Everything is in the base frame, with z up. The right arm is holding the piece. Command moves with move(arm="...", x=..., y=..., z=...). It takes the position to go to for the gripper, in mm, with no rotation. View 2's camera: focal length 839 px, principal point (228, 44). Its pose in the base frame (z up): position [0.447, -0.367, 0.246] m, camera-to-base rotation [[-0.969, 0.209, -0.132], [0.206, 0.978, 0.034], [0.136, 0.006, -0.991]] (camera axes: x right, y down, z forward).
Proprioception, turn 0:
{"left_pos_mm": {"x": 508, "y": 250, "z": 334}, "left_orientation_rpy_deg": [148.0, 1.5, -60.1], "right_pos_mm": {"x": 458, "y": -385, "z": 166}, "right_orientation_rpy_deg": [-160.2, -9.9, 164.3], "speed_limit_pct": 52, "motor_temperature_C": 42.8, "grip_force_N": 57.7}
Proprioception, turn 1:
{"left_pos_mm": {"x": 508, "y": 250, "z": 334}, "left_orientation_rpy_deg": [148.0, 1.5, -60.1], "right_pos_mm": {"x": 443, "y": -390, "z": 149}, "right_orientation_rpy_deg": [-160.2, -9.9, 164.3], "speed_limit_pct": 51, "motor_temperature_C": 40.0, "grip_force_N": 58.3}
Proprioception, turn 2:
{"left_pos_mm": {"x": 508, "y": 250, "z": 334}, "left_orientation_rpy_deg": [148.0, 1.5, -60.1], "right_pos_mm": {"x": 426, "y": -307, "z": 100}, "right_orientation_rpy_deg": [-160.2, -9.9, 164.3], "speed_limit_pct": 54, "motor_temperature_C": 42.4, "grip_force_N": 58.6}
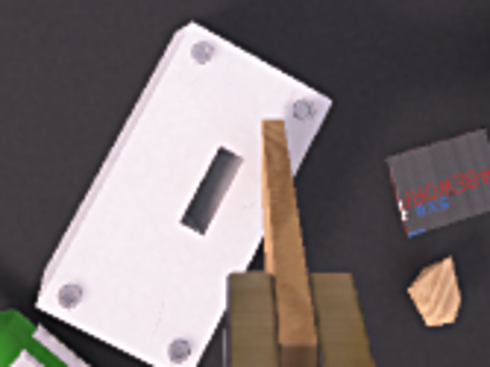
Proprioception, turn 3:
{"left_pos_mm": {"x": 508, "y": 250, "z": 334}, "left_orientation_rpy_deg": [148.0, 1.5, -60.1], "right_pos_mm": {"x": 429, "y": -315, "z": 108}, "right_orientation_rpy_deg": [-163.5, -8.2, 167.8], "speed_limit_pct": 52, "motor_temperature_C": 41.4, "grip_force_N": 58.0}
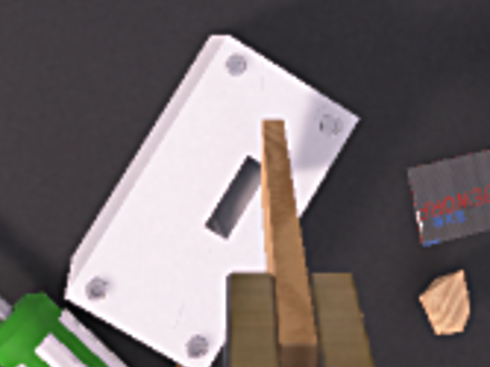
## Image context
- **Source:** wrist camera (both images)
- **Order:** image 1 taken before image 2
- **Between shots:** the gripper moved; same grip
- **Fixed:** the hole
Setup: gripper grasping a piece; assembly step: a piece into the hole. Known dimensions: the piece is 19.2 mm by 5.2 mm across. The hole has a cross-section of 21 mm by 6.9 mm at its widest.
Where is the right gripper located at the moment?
{"x": 429, "y": -315, "z": 108}
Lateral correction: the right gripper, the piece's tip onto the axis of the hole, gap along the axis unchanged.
move(arm="right", x=438, y=-305, z=108)
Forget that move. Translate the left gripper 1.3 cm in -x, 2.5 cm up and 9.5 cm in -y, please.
move(arm="left", x=495, y=155, z=359)
